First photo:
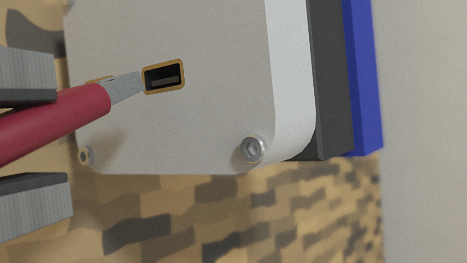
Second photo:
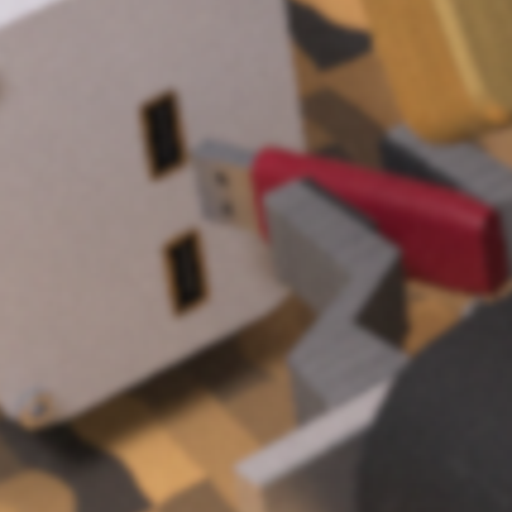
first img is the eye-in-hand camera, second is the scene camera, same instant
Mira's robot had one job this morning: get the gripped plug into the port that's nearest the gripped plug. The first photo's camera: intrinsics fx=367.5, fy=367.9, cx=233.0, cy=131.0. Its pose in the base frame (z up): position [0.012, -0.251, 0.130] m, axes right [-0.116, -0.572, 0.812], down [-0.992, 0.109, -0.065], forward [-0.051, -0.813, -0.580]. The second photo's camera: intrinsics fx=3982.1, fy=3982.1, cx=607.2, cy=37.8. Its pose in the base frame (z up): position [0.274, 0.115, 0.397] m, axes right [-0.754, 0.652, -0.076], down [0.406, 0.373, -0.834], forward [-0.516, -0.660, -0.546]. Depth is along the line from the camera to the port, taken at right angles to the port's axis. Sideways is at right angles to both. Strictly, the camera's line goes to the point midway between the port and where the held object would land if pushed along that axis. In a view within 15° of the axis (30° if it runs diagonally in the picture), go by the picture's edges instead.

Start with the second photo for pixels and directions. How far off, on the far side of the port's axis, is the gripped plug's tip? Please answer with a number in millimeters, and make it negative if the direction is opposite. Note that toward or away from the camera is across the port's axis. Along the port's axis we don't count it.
4.2
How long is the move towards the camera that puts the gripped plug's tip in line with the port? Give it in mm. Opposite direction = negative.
4.2
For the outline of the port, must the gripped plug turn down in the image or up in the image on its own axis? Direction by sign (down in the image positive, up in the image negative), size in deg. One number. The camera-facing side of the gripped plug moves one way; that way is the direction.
0
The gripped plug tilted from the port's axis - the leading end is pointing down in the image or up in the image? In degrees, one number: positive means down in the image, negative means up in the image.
18
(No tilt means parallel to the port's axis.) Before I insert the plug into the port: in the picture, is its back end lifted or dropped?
Lifted
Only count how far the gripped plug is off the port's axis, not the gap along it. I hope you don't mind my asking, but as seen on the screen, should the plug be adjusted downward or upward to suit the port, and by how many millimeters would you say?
Upward, 1.7 mm
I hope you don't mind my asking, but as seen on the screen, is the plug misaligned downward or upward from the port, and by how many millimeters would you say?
Downward, 1.7 mm
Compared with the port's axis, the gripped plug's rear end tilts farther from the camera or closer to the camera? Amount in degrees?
Farther, 10°
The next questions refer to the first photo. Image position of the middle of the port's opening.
(162,77)
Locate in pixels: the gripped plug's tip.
(125,83)
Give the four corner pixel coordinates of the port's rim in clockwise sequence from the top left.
(143,71), (179,62), (182,84), (145,91)
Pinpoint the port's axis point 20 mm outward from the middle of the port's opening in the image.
(90,73)
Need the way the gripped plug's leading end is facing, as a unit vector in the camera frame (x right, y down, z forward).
[0.47, -0.41, 0.78]
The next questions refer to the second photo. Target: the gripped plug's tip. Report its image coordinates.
(202,178)
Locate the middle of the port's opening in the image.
(163,135)
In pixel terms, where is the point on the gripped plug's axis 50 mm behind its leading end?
(482,249)
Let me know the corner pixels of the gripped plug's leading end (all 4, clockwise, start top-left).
(187,152), (204,137), (218,203), (200,219)
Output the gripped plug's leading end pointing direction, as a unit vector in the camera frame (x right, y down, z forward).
[-0.85, -0.19, 0.49]
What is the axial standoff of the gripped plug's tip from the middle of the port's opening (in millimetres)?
7.9 mm
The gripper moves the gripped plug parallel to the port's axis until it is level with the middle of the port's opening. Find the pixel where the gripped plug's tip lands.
(173,157)
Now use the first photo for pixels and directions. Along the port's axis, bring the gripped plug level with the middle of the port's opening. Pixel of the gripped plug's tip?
(150,84)
